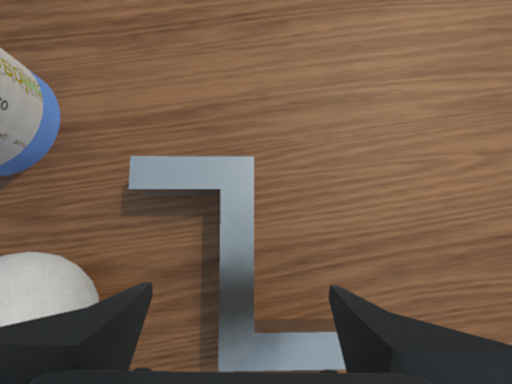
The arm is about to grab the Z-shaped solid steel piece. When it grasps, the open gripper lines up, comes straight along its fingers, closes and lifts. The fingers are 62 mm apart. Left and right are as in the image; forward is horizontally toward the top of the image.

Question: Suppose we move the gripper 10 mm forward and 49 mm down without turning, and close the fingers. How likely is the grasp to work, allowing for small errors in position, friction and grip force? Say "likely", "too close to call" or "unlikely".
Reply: likely

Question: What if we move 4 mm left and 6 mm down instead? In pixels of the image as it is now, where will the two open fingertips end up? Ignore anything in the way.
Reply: [145, 285] and [313, 288]
